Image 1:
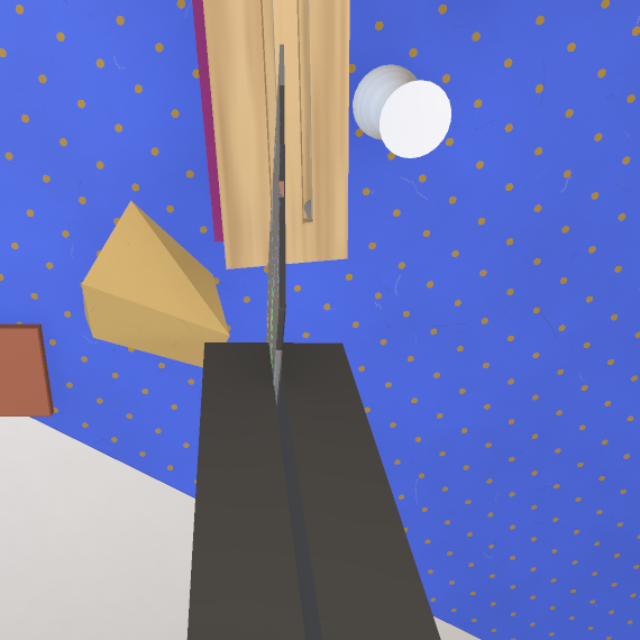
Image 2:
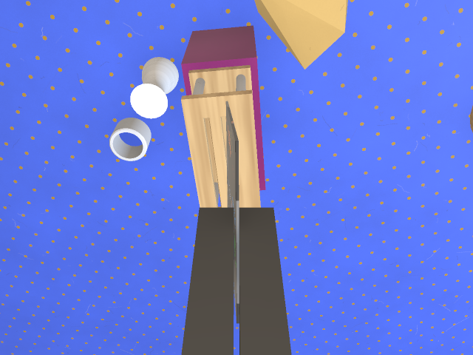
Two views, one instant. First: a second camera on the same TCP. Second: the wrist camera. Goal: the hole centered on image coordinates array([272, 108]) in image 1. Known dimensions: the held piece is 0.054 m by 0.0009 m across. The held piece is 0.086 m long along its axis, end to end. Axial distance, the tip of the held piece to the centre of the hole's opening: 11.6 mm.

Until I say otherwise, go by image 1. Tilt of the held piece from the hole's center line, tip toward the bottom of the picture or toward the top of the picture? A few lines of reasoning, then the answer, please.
Tip at [274, 169]
50 mm back along its center line: [273, 302]
If it were straight, that would be at [293, 228]
The difference has a component of 78.5 px toward the bottom of the picture
At about 5.44 px/mm, that's 78.5 / 5.44 = 14.4 mm
Its rear end leans asin(14.4 / 50) = 17° that way, so its tip points toward the top of the picture
Answer: up
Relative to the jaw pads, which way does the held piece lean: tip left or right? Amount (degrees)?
3° right
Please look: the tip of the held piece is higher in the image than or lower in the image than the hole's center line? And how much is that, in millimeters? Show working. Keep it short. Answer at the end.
Tip at [274, 169], hole at [272, 108]
Gap along the axis ≈ 11.6 mm
Pushed straight in, it lands at [271, 159]
Its miss has a component of 51.1 px toward the bottom of the picture
Scale that way ≈ 4.44 px/mm
Offset = 51.1 / 4.44 = 11.5 mm
Answer: 11.5 mm lower
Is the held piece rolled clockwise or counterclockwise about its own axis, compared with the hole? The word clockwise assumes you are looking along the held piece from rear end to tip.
clockwise
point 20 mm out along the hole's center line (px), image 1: [278, 120]
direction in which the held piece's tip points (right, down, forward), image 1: [0.06, -0.76, 0.65]
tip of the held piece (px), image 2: [227, 159]
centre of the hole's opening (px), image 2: [229, 167]
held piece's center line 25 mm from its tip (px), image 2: [229, 174]
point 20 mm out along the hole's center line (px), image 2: [228, 190]
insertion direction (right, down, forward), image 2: [0.01, -0.55, 0.83]
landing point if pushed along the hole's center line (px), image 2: [228, 147]
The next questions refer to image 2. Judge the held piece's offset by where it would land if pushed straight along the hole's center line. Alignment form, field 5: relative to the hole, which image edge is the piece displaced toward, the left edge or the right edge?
Left edge
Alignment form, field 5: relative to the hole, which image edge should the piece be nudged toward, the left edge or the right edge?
Right edge
